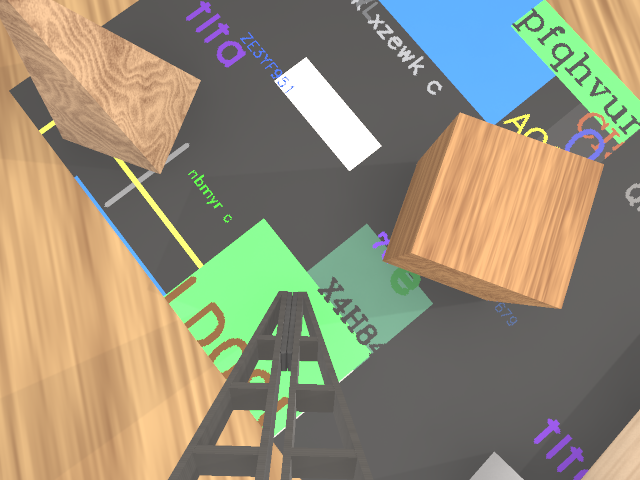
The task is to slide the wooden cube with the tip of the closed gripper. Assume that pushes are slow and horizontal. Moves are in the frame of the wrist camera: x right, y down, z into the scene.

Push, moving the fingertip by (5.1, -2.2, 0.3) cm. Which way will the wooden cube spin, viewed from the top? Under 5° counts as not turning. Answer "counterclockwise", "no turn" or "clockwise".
no turn
